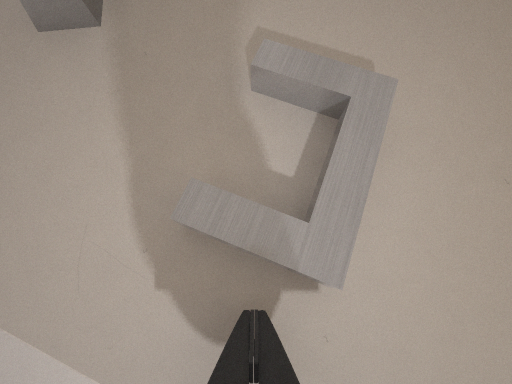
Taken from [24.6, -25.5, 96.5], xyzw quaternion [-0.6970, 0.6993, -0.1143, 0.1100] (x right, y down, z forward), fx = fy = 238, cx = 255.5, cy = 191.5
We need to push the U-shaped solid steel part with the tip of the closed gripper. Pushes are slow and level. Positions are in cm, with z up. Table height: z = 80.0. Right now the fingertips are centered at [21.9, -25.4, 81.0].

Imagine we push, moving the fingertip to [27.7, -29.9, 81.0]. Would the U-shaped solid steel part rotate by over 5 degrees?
Yes.
